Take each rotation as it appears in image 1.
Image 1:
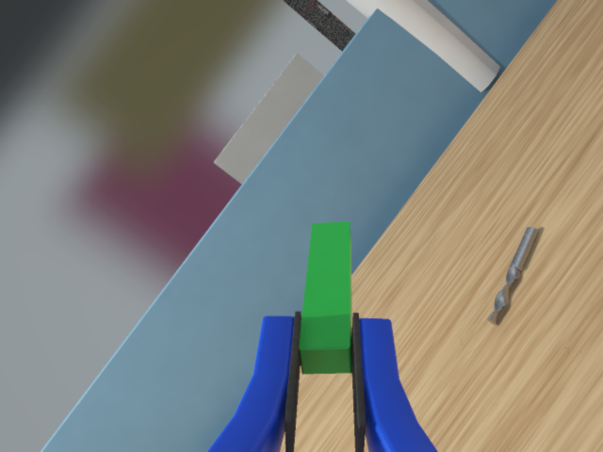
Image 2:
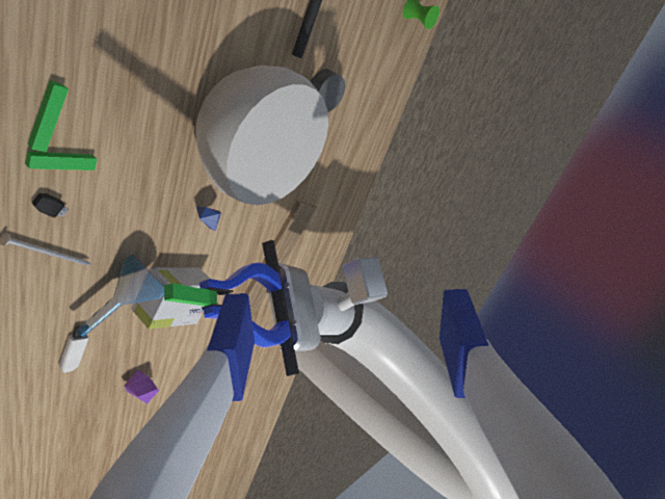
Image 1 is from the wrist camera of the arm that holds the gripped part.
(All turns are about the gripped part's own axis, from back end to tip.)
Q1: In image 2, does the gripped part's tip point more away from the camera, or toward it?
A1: Toward
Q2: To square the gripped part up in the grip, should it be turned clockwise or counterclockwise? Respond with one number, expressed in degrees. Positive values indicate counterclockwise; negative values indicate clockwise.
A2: -5
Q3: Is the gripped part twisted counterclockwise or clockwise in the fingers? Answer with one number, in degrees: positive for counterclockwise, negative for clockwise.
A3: +5
